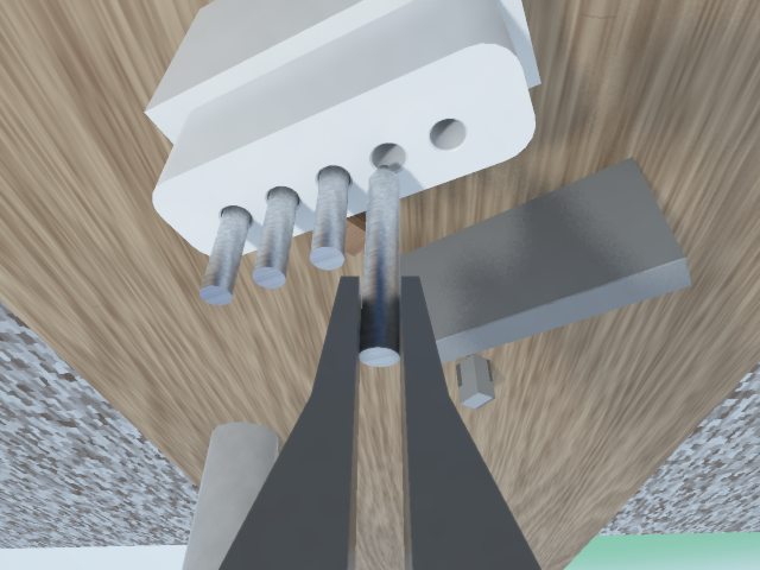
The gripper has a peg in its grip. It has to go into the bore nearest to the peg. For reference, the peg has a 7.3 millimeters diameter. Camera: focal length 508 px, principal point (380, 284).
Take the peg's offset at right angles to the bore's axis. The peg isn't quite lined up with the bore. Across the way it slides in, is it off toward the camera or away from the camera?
away

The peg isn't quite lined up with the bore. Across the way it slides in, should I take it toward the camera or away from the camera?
toward

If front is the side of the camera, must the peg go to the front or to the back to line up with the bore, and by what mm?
To the front, 1.5 mm.

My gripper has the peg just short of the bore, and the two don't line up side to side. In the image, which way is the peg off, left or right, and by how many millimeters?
Left, 1.1 mm

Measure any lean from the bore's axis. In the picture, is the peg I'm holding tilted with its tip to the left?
No

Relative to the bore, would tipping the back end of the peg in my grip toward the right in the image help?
Yes

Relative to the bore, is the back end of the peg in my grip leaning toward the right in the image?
No

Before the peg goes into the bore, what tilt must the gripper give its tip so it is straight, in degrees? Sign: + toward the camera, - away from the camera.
-4°

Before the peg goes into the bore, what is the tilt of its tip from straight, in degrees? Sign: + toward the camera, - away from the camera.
+4°
